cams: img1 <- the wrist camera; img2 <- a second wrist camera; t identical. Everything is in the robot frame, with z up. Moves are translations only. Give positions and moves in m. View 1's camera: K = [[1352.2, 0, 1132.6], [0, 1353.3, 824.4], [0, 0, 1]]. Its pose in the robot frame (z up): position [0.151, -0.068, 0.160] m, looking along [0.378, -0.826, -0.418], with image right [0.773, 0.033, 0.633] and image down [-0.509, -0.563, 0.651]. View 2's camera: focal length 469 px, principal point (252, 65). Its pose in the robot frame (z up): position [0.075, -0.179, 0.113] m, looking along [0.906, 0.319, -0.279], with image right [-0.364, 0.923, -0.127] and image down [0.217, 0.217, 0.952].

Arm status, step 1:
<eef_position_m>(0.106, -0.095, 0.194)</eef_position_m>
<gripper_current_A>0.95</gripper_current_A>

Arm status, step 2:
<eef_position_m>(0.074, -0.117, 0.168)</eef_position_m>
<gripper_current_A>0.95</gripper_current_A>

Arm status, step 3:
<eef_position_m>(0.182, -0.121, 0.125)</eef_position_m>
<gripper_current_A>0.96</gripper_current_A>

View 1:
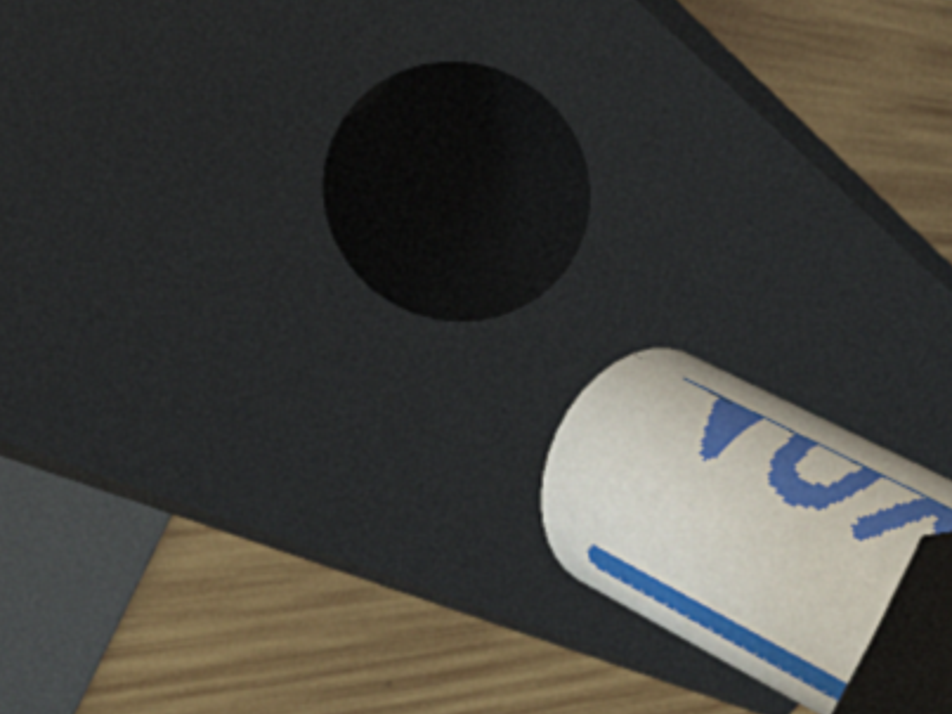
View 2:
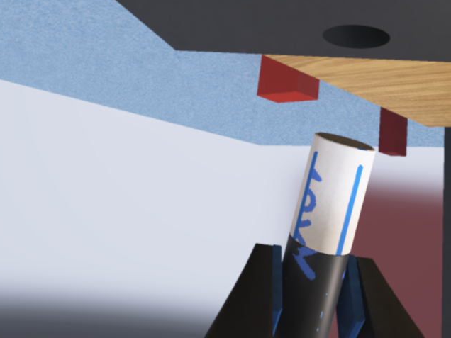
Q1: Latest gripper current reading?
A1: 0.96 A
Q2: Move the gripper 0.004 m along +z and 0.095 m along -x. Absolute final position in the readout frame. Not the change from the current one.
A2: (0.087, -0.121, 0.129)
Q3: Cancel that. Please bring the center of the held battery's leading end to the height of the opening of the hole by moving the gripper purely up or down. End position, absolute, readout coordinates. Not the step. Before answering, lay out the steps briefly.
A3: Now at (0.182, -0.121, 0.125)
Move by (0.000, 0.000, -0.027)
x: 0.182 + 0.000 = 0.182
y: -0.121 + 0.000 = -0.121
z: 0.125 - 0.027 = 0.098
Answer: (0.182, -0.121, 0.098)
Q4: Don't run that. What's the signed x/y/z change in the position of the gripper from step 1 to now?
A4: (0.076, -0.026, -0.069)
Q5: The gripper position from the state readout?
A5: (0.182, -0.121, 0.125)
